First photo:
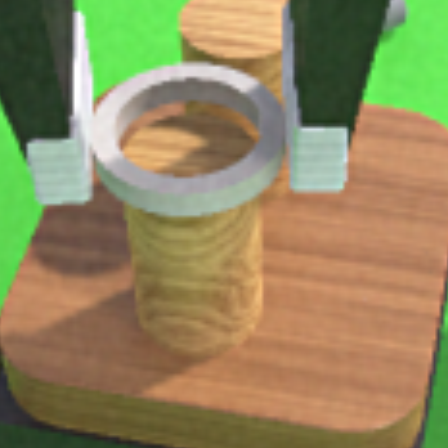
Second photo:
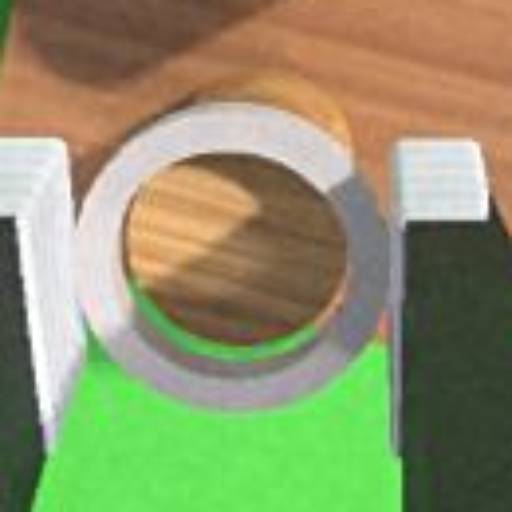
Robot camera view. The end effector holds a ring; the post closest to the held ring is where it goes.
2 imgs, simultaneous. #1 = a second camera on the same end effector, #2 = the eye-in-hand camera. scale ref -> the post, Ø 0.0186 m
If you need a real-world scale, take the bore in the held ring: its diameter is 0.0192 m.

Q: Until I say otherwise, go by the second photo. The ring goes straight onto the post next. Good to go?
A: Yes. It's lined up and straight, so guide it straight on.
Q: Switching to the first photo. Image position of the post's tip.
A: [190, 160]
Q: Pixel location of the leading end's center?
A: [189, 148]
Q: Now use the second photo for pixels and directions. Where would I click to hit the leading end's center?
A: [234, 252]
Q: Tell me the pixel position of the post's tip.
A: [237, 243]
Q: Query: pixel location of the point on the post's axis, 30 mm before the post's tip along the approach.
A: [194, 390]
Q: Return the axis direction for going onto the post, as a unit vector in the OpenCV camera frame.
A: [0.02, -0.16, 0.99]
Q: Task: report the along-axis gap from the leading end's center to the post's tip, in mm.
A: 2.1
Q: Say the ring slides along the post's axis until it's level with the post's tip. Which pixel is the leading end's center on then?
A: [237, 244]
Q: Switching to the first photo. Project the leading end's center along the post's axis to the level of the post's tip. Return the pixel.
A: [190, 160]
